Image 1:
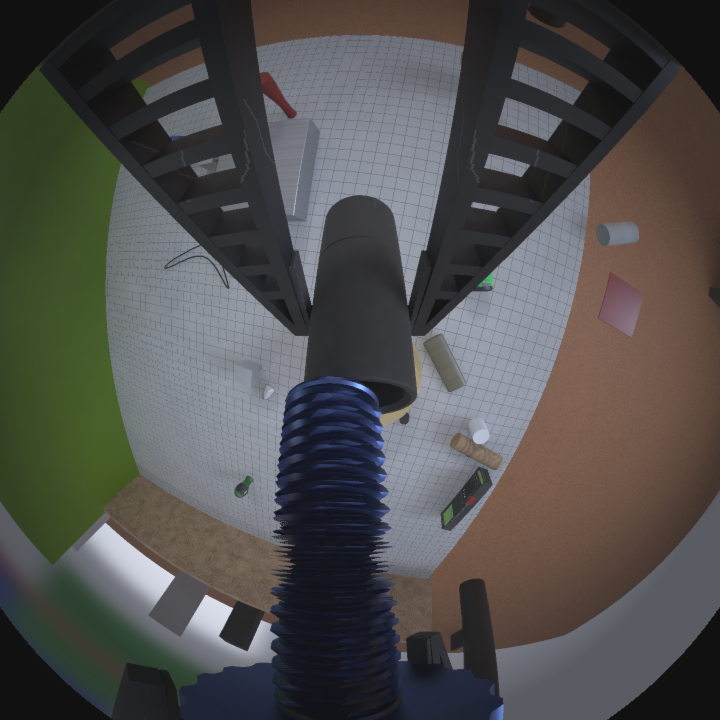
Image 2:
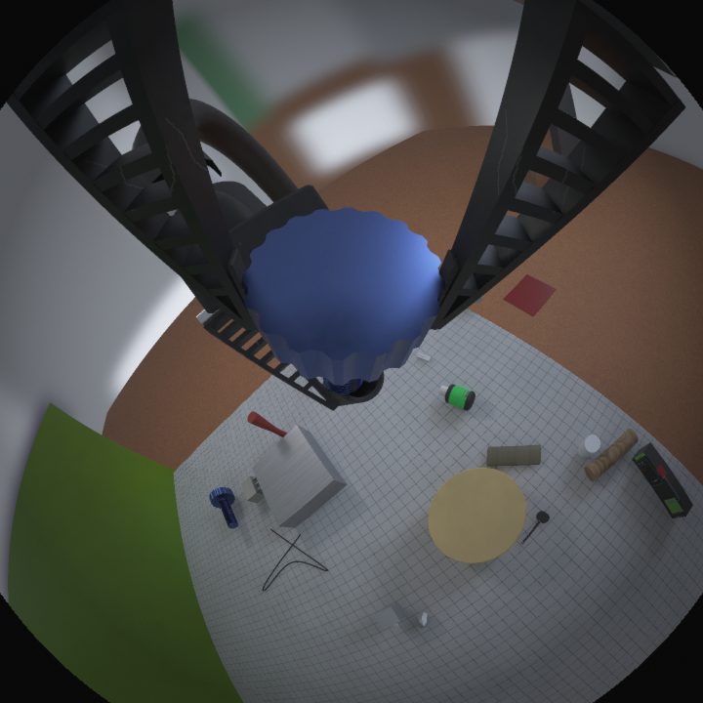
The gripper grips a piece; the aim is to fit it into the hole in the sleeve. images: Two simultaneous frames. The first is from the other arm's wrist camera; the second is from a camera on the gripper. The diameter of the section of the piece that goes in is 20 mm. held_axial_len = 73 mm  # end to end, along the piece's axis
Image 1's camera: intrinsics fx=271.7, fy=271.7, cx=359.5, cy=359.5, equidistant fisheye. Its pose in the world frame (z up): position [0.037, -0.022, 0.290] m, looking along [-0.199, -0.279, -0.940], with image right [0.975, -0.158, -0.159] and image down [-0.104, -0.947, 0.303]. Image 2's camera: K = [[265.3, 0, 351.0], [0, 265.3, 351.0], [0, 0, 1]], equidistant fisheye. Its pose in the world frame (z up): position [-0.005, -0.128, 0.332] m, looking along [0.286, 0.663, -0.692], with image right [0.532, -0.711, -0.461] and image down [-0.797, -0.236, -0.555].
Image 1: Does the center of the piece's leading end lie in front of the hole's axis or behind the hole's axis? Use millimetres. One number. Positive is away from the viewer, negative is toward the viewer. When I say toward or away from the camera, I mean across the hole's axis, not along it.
-5.1
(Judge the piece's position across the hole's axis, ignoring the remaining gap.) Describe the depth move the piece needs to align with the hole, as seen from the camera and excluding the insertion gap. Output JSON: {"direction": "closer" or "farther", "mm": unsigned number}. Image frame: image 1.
{"direction": "farther", "mm": 5.1}
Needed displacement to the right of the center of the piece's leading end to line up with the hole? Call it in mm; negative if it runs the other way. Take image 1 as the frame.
6.0
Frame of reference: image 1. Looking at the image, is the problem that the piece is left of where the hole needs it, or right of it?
It's left of it.
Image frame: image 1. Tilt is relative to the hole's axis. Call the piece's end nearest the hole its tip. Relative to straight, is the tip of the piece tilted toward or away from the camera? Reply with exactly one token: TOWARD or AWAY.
AWAY
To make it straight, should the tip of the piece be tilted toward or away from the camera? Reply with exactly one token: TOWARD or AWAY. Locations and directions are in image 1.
TOWARD
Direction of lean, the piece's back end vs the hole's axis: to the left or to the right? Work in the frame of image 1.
right
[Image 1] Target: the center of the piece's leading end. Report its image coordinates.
x=332, y=403
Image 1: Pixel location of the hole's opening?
x=360, y=401
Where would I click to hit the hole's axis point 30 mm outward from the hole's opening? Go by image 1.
x=360, y=535
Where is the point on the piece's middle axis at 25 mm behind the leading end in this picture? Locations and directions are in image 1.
x=331, y=526
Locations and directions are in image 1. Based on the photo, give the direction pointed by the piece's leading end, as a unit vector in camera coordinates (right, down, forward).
[-0.04, -0.74, 0.67]
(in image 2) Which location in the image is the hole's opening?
x=358, y=375
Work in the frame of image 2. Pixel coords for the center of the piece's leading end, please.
x=343, y=375
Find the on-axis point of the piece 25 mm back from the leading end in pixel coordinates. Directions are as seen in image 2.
x=343, y=352
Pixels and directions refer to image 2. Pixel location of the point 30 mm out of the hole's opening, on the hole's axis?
x=374, y=365
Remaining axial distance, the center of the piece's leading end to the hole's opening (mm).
2.4 mm
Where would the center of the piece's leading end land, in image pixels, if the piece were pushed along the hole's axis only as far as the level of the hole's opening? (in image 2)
x=342, y=375
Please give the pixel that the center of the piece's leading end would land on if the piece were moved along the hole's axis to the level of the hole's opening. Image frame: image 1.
x=332, y=392
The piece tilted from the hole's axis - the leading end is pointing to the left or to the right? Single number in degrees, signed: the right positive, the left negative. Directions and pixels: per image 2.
9
